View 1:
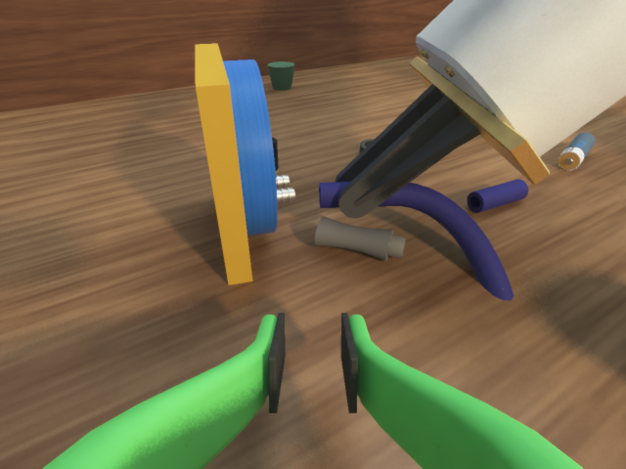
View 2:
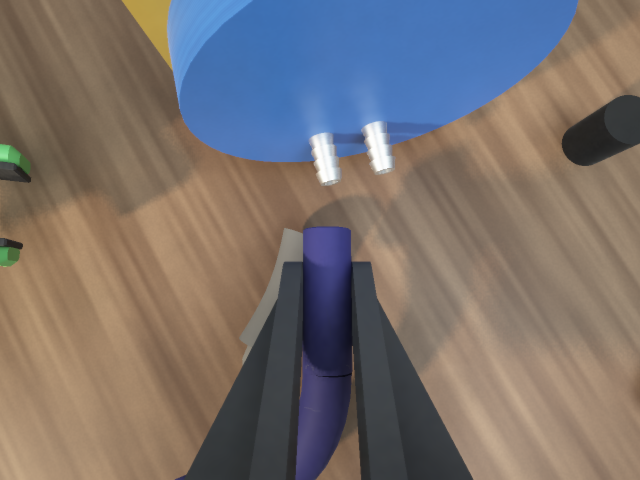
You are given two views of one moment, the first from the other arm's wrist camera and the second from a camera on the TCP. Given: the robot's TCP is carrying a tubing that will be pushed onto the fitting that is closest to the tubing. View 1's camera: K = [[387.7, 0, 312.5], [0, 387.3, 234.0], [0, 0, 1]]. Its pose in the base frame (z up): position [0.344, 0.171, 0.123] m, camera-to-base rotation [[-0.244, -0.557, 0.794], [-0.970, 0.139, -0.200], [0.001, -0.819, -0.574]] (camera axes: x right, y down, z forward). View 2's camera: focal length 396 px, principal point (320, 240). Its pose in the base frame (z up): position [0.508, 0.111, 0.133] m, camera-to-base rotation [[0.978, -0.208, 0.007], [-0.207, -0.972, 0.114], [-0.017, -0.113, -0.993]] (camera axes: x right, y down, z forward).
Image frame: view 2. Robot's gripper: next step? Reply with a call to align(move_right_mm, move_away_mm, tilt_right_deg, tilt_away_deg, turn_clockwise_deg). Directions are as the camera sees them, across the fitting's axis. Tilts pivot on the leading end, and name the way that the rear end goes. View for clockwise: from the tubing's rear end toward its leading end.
align(3.9, -0.3, 12, 1, 0)
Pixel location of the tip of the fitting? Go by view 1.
(294, 194)
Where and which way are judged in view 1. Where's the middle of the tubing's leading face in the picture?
(319, 195)
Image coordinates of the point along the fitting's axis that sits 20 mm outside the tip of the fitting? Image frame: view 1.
(331, 189)
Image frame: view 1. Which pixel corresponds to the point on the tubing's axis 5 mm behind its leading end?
(329, 195)
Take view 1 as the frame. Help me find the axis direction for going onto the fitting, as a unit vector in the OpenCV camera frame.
[-0.97, 0.14, -0.20]
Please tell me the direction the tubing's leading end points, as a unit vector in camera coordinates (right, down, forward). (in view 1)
[-1.00, 0.03, -0.03]
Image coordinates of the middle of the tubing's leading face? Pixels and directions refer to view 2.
(326, 229)
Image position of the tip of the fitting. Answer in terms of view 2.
(331, 182)
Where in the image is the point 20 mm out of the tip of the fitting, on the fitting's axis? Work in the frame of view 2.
(346, 253)
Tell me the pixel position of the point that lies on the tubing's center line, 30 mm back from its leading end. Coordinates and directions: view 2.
(327, 342)
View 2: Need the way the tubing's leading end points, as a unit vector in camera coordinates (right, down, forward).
[0.00, -0.99, 0.12]
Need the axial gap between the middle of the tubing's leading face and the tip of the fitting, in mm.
12.5 mm
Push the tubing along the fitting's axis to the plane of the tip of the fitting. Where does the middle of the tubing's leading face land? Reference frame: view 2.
(317, 186)
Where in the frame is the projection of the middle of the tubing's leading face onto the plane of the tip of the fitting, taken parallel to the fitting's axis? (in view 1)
(295, 198)
